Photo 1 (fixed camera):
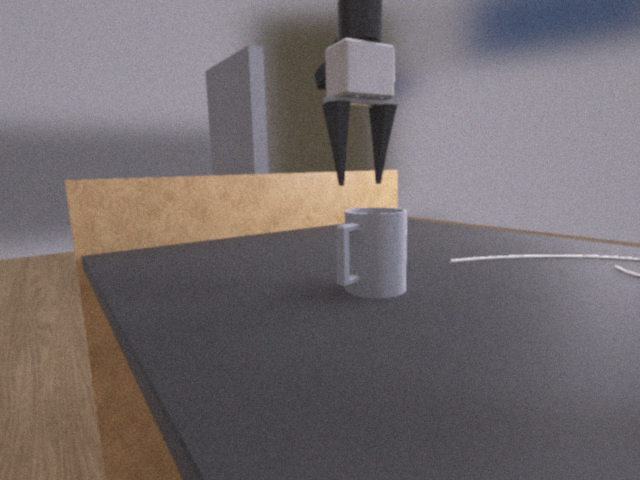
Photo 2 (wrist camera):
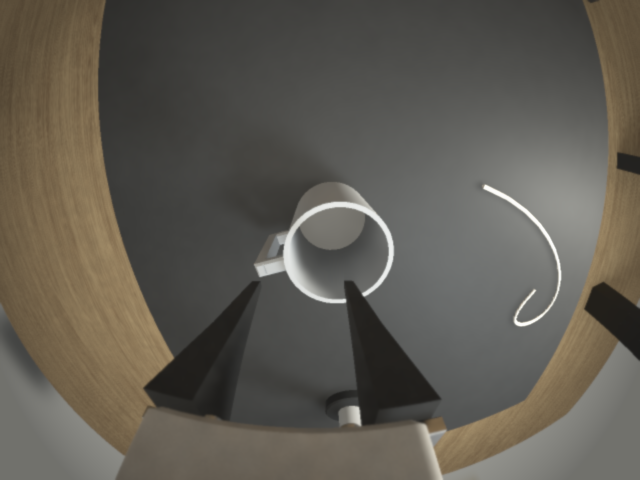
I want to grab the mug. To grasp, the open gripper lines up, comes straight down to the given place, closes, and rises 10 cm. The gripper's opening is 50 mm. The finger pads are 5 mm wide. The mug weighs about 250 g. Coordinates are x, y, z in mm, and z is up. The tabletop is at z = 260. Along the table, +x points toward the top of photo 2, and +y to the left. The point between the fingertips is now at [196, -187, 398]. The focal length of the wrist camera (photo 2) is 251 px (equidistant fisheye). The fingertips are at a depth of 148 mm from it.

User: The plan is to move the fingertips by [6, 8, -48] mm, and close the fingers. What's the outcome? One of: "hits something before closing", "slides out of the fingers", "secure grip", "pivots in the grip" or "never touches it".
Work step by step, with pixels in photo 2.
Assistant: Open fingertips: [263, 245] and [328, 244]
Their height above the table: 90 mm
Way in: clear.
The fingers overlap it by 14 mm from their tips.
Width at the pads: 4 mm
Once gripped, the pads press on it head-on.
Weight: about 250 g
Center of mass: [327, 232], 32 mm horizontally from the middle of where it's gripped
The pads can hold that.
Answer: secure grip
